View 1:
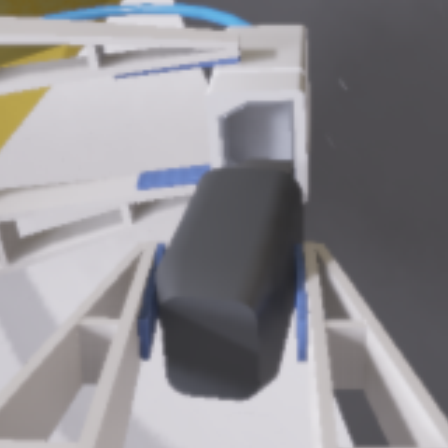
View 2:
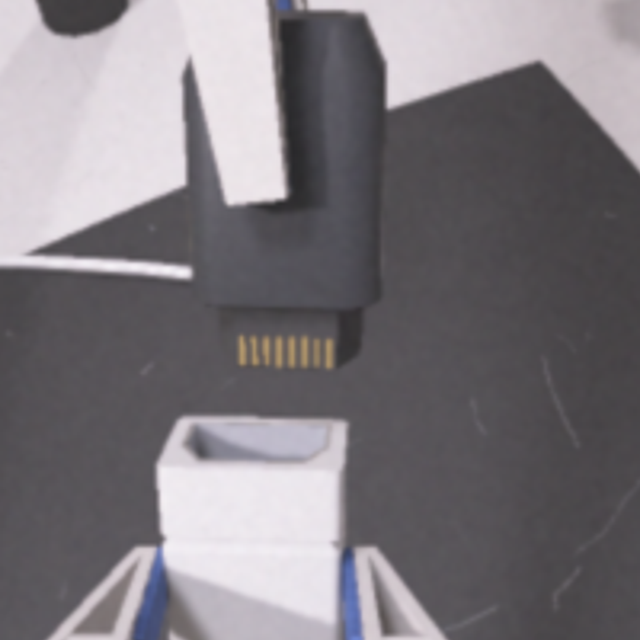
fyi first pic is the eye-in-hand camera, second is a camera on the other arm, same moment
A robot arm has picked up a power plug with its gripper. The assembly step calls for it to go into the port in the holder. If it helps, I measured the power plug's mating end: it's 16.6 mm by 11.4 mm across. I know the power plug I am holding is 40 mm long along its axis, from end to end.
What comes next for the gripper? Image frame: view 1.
Tilt the power plug's back end 5.8 deg right, pivoting on its tip. Shift the power plug 1.7 mm left and 4.1 mm to the near side. Then guide it straight in.
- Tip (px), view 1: (260, 202)
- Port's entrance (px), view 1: (257, 149)
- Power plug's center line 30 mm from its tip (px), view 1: (224, 307)
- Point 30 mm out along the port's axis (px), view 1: (244, 237)
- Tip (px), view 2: (290, 350)
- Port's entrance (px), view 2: (255, 442)
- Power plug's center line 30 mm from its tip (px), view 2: (287, 101)
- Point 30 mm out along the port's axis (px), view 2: (251, 199)
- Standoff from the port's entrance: 11.6 mm
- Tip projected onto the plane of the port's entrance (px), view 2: (291, 440)
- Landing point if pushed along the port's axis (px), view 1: (264, 171)

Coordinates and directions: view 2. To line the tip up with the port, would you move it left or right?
Left

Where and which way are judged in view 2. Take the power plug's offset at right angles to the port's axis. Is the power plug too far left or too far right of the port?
right
